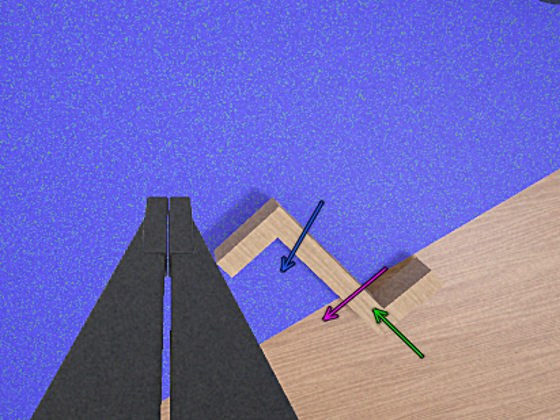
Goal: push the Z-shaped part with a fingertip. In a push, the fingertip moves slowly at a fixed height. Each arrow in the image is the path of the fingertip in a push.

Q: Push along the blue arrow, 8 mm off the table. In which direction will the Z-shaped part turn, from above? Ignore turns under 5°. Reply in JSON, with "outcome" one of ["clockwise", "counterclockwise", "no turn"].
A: {"outcome": "counterclockwise"}
